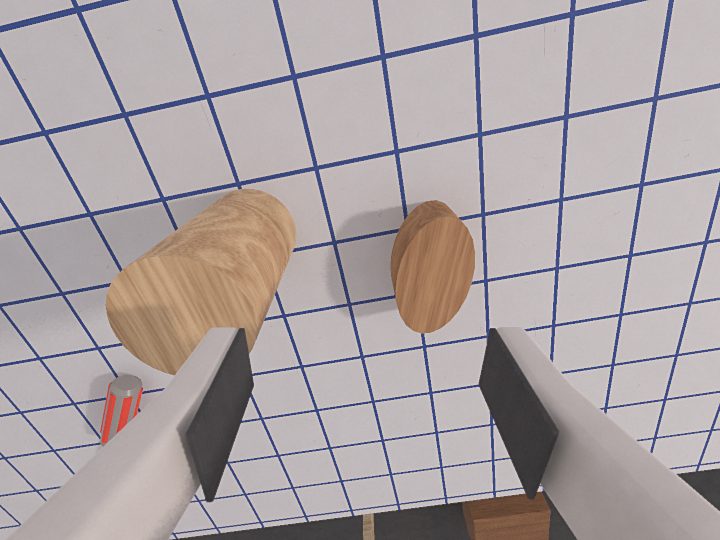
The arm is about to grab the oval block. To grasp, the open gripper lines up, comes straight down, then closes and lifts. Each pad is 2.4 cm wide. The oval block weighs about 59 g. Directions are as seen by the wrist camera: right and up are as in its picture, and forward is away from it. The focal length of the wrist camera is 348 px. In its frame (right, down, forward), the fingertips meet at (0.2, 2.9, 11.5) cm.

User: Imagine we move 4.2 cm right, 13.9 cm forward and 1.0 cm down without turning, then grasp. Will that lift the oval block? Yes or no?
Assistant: No

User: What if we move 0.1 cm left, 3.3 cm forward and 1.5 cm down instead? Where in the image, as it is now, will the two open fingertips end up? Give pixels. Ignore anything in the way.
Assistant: (271, 373) and (452, 373)

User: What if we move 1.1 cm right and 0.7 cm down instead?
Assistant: (282, 380) and (515, 379)

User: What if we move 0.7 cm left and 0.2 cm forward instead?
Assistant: (230, 355) and (460, 355)

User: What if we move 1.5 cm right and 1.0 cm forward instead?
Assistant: (301, 350) and (515, 350)
